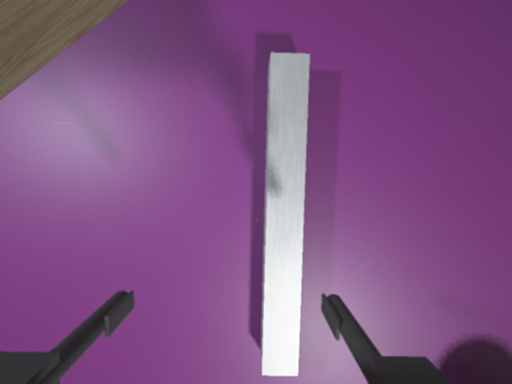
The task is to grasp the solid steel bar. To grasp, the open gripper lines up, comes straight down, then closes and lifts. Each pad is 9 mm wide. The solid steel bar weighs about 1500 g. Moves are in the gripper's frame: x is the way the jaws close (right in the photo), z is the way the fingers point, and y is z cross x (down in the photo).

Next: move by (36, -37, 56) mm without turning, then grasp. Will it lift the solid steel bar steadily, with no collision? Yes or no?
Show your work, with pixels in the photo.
Open fingertips: (219, 211) and (352, 214)
Their height above the table: 37 mm
Way in: clear.
Between the pads: nothing. They close 8 mm short of it.
Answer: No
